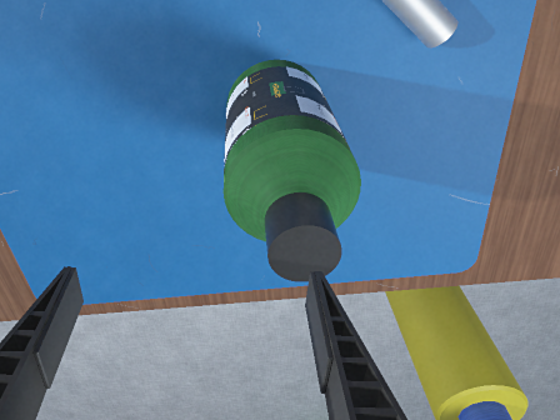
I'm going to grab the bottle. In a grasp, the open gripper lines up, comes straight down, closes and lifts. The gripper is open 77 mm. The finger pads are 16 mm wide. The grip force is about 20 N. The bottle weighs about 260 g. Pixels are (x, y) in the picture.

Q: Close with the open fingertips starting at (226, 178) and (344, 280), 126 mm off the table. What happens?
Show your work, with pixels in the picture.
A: Way in: clear.
The fingers overlap it by 22 mm from their tips.
Width at the pads: 27 mm
Once gripped, the pads press on it head-on.
Weight: about 260 g
Center of mass: (283, 149), 7 mm horizontally from the middle of where it's gripped
The pads can hold that.
Answer: It's held firmly, and lifts cleanly.
